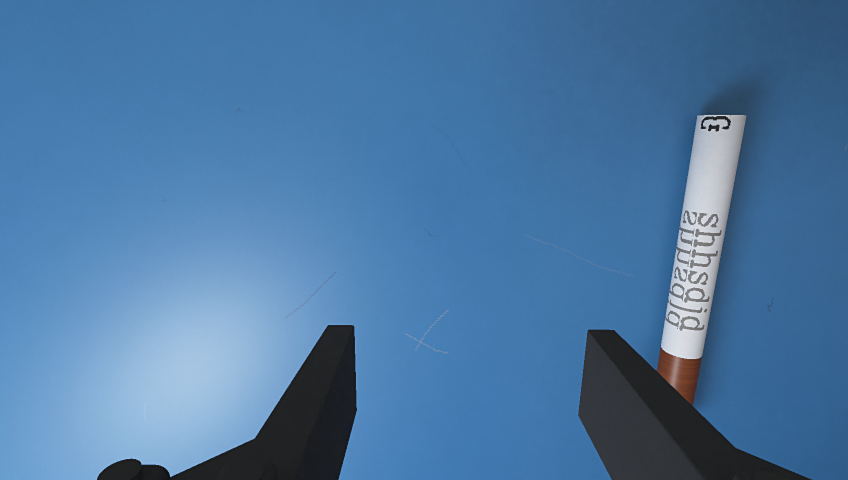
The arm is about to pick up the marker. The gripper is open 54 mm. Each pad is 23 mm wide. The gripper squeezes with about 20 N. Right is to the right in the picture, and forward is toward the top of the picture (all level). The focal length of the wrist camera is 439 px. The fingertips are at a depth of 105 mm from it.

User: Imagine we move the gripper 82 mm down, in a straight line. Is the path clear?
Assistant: Yes

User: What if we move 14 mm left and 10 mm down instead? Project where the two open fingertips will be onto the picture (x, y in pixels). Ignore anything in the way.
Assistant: (309, 349) and (517, 353)

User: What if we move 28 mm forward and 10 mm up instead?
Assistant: (342, 271) and (610, 276)

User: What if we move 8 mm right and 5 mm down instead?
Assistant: (391, 359) and (608, 363)
